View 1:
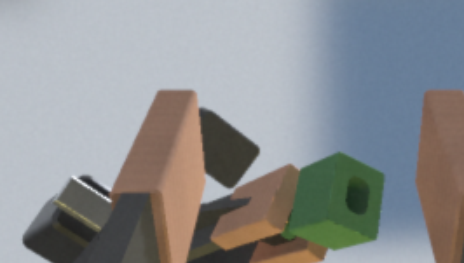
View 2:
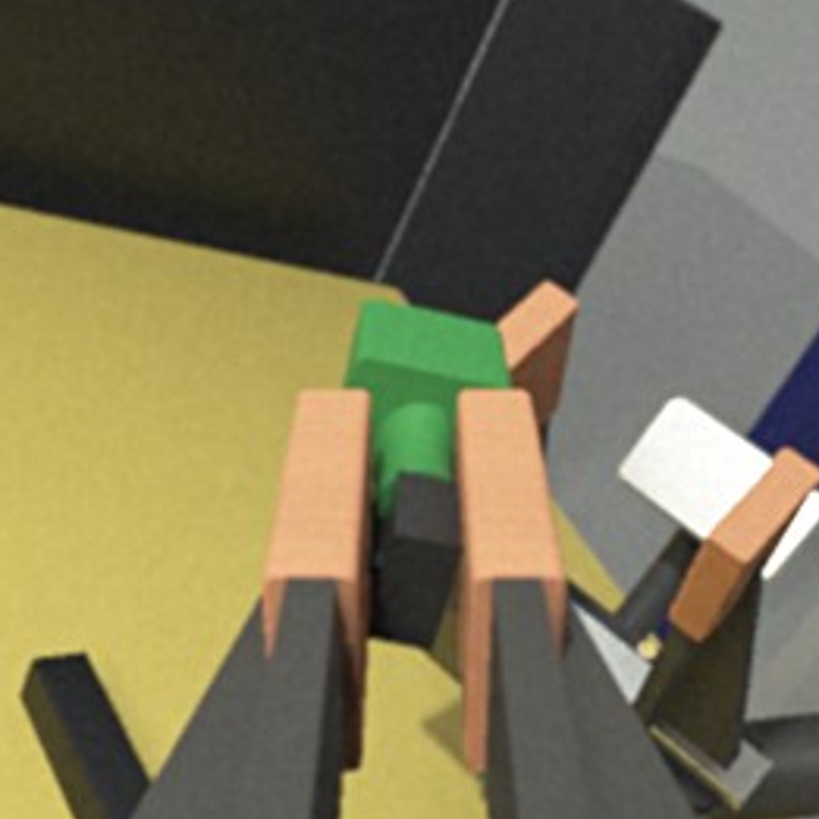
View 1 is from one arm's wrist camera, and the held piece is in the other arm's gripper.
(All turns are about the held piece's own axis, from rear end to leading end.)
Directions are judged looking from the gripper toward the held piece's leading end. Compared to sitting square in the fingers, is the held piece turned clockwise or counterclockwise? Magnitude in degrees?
14° clockwise

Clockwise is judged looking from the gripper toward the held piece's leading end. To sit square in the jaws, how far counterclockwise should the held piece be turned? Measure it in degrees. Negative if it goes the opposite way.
14
